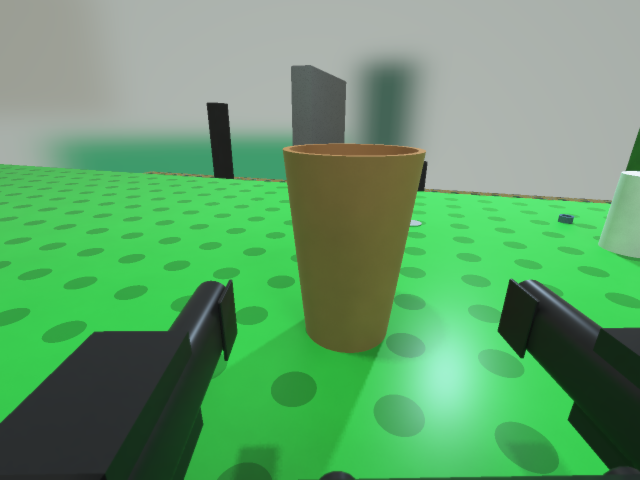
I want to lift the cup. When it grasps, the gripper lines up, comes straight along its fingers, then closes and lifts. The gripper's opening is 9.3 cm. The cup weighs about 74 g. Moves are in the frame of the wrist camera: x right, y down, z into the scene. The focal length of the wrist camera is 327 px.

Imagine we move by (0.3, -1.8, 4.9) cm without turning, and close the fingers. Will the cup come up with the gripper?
No.
